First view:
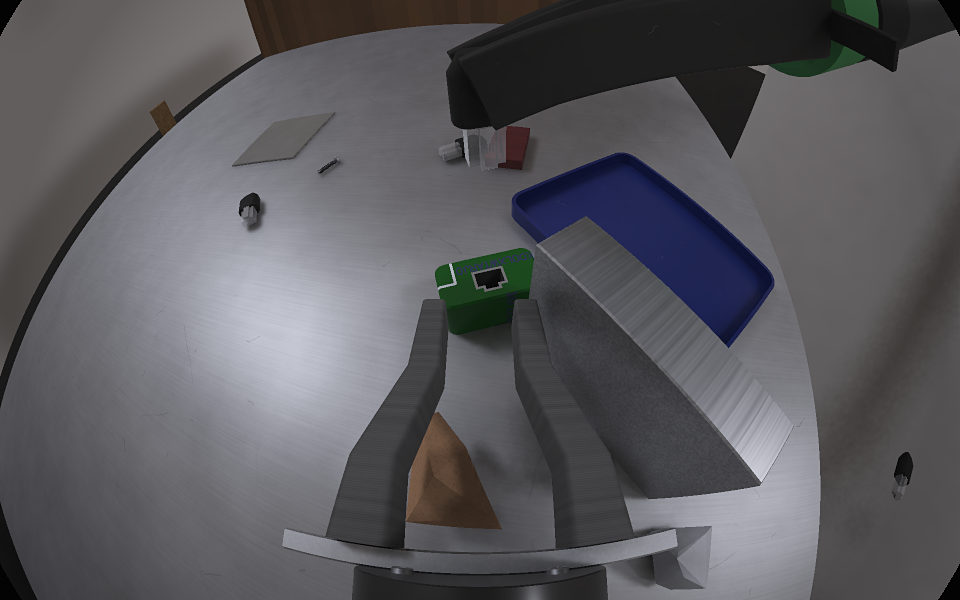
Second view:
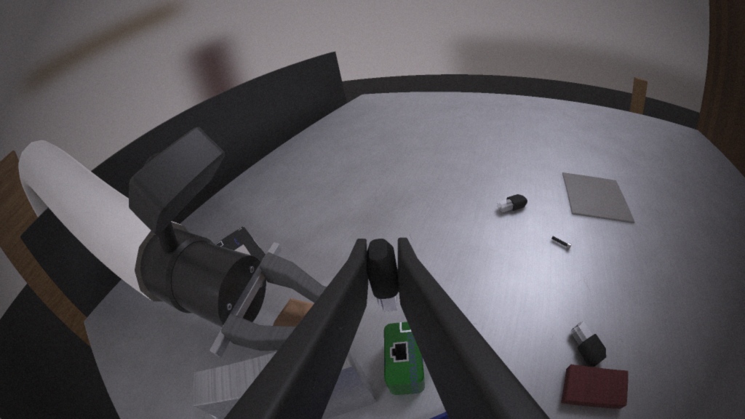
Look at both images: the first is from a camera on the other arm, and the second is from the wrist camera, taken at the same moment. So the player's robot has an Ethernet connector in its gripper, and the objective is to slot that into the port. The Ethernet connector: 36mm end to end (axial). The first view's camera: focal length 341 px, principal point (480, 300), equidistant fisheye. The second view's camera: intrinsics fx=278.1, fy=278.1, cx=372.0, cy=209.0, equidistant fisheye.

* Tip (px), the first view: (485, 160)
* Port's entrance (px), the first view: (489, 277)
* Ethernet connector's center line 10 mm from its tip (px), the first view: (484, 133)
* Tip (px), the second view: (390, 301)
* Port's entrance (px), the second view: (400, 351)
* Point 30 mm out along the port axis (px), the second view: (395, 331)
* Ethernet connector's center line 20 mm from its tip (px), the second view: (384, 275)
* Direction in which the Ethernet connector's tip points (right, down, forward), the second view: [0.17, 0.79, 0.58]
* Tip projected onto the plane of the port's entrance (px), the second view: (401, 352)
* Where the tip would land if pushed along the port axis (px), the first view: (489, 276)

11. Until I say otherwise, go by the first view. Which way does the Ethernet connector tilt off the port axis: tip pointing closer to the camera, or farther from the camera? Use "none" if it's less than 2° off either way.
none
